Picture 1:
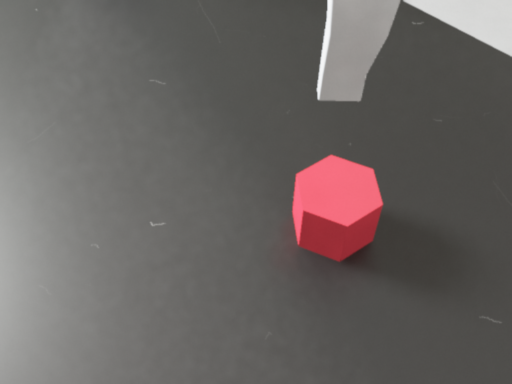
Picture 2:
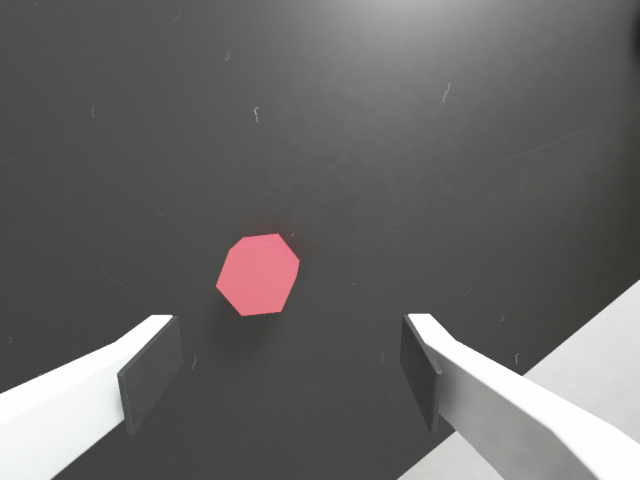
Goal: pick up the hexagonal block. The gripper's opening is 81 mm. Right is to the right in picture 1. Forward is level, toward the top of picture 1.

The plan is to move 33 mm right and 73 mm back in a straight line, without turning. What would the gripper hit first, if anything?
Nothing
